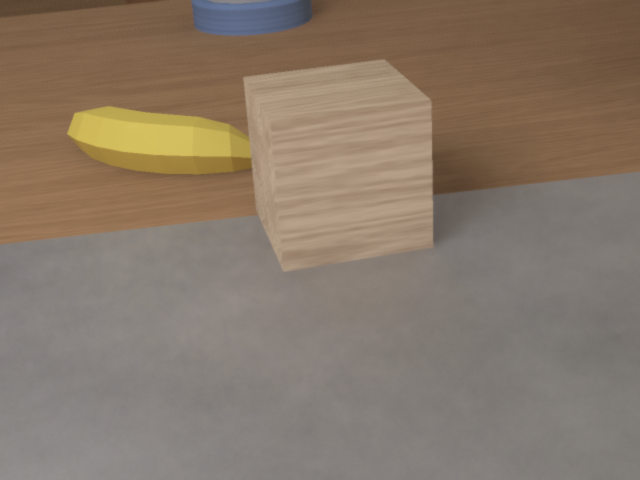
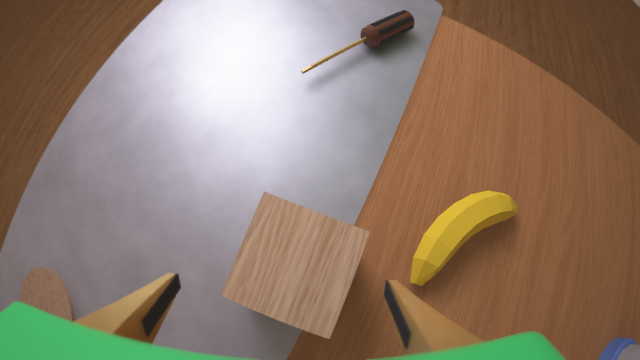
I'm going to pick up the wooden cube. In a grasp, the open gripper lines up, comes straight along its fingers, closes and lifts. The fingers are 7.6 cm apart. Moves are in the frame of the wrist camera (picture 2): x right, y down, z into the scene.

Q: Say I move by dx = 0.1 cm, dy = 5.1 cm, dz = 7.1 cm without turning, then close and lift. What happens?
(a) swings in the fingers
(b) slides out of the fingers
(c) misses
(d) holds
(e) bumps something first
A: b

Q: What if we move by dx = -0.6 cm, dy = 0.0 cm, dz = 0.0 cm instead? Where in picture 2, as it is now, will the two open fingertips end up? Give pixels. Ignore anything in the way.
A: (166, 279) and (368, 288)

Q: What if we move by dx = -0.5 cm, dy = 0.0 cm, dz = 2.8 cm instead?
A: (196, 260) and (359, 266)
